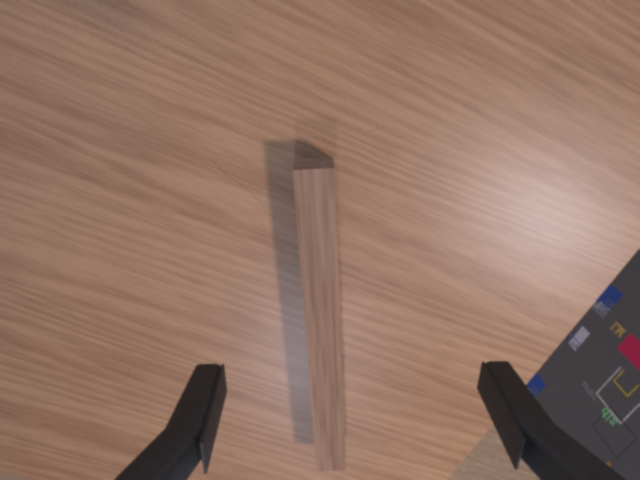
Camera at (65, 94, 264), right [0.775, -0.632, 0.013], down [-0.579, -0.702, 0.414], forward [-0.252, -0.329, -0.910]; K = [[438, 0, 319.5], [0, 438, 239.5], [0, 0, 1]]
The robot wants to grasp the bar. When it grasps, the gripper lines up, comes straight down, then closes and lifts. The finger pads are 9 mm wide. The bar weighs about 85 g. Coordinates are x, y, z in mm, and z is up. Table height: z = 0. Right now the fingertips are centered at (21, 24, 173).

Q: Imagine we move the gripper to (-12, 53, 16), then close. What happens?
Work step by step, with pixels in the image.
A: Open fingertips: (199, 190) and (314, 190)
Their height above the table: 16 mm
Way in: a finger hits the bar at (314, 187).
Answer: A finger hits the bar on the way in.

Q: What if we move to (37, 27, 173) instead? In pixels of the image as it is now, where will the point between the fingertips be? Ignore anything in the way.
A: (395, 336)

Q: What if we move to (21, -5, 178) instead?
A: (416, 451)

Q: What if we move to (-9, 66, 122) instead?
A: (204, 247)

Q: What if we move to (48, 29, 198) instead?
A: (455, 380)

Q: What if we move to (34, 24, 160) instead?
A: (384, 322)

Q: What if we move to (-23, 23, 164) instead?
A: (239, 427)
